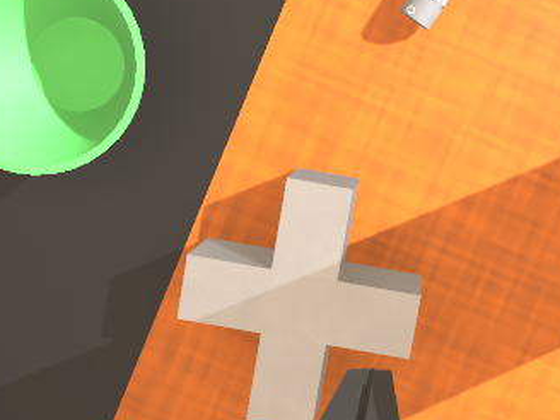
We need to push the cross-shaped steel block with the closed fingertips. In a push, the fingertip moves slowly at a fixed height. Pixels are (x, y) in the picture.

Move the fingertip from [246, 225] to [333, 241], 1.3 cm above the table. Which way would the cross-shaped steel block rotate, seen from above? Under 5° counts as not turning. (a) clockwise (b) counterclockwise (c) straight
a
